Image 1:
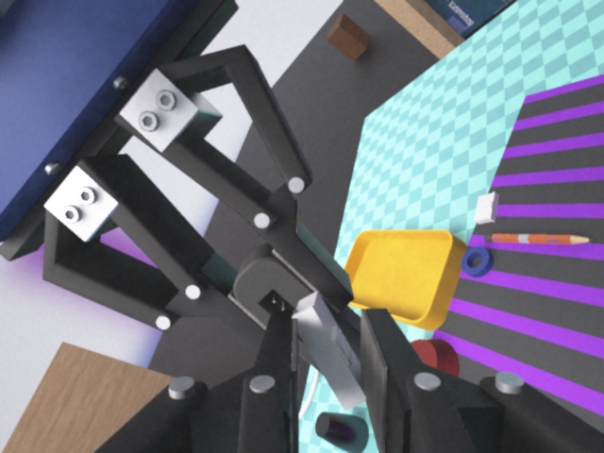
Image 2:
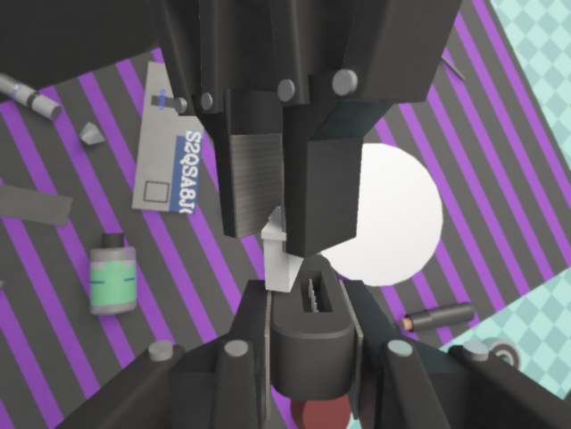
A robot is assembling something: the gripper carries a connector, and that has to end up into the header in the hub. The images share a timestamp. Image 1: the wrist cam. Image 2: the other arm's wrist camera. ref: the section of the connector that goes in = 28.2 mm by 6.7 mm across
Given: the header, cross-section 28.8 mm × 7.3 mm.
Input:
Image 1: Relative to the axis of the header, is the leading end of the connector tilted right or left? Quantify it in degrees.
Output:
Right, 5.9°
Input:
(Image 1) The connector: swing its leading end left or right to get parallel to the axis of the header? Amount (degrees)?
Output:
Left, 5.9°
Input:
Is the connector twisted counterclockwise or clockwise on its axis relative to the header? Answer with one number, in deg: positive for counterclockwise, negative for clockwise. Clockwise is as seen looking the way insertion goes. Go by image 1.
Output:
-14.8
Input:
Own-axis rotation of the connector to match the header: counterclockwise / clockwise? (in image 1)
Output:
Counterclockwise
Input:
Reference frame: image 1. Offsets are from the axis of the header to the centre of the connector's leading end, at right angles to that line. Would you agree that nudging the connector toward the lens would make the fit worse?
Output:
No
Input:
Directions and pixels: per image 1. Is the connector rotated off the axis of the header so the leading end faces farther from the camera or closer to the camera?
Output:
Farther
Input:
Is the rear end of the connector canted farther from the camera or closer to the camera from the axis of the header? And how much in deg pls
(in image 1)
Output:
Closer, 8.5°
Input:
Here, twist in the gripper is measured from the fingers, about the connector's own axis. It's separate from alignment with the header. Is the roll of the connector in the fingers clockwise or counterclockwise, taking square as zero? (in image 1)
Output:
Counterclockwise
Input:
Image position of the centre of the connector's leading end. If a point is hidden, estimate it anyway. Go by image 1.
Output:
[330, 333]
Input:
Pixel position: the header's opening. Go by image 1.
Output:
[297, 324]
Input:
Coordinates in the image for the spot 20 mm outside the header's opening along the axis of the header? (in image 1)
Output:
[296, 360]
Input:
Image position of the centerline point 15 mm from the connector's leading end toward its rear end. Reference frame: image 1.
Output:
[329, 354]
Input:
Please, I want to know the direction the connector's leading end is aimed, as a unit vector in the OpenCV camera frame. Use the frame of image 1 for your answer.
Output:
[0.12, -0.10, 0.99]
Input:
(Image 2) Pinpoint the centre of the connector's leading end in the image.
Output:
[289, 266]
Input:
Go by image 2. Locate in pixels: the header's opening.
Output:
[313, 288]
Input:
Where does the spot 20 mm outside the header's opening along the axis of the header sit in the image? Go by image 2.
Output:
[314, 220]
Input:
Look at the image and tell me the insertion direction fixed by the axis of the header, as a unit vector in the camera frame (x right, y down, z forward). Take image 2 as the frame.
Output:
[0.00, 0.98, 0.18]
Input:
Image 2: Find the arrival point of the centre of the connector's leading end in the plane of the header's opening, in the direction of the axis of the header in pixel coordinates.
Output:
[289, 277]
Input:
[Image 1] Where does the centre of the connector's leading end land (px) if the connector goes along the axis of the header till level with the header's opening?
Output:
[330, 327]
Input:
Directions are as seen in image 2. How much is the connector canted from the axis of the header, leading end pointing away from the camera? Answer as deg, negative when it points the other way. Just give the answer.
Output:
10.3
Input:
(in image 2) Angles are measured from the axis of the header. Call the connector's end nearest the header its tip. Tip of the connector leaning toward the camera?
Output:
No
